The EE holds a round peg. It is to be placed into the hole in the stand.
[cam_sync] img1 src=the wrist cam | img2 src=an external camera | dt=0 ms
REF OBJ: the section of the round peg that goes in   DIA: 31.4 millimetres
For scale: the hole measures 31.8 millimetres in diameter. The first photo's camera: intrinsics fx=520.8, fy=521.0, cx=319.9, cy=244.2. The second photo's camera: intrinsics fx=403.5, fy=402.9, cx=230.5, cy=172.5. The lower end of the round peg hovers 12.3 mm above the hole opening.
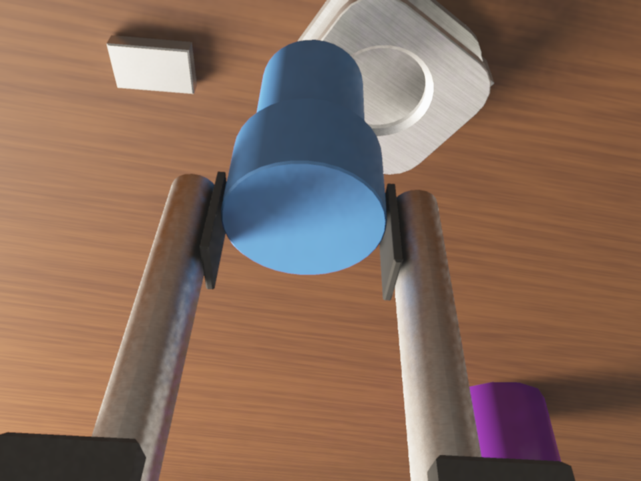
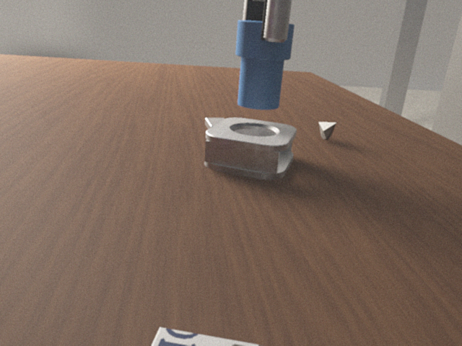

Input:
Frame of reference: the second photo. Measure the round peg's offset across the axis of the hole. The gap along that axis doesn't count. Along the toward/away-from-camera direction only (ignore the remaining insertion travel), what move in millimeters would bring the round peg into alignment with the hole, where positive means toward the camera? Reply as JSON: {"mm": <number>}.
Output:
{"mm": 24.8}

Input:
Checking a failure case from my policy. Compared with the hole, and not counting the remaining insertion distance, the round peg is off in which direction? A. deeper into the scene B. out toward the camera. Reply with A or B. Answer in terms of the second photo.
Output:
A

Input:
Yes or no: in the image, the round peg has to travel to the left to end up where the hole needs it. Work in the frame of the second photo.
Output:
Yes
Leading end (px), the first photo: (312, 86)
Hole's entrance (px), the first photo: (380, 94)
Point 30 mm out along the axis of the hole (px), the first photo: (384, 150)
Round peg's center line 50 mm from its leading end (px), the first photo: (305, 198)
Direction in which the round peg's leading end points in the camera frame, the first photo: [0.03, -0.76, 0.65]
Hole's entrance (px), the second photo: (254, 129)
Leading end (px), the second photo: (258, 105)
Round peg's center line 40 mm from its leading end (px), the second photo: (263, 50)
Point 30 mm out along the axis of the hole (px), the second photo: (258, 86)
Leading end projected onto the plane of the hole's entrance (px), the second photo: (256, 120)
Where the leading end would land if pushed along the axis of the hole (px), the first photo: (314, 65)

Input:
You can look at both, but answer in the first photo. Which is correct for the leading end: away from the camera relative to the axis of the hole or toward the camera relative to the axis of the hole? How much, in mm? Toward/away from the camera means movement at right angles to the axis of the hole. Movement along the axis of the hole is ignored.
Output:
Toward, 11.5 mm

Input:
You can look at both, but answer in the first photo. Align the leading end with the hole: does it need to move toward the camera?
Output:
No
